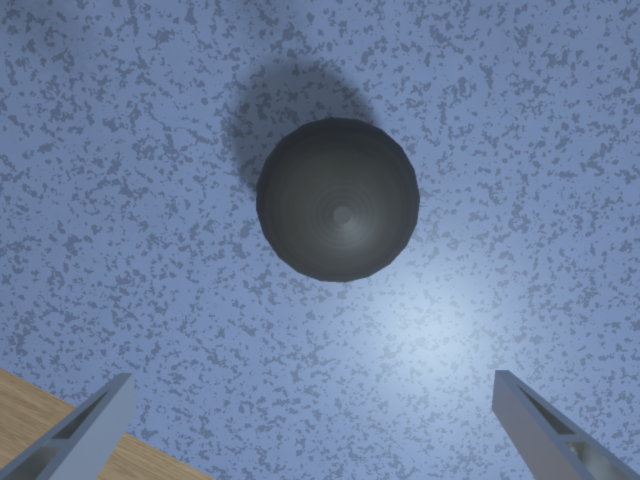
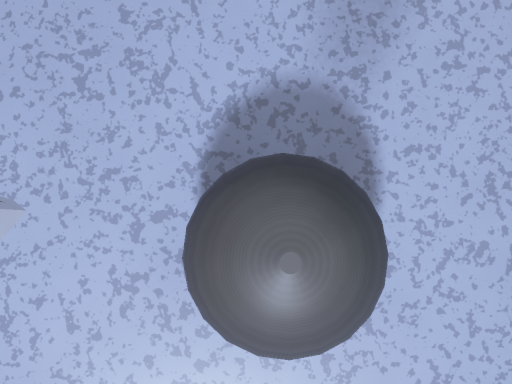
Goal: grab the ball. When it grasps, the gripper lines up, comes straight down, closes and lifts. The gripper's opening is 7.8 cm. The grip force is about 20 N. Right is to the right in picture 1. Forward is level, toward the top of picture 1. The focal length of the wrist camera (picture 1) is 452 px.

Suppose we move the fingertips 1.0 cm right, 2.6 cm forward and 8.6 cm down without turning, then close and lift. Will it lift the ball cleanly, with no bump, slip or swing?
No
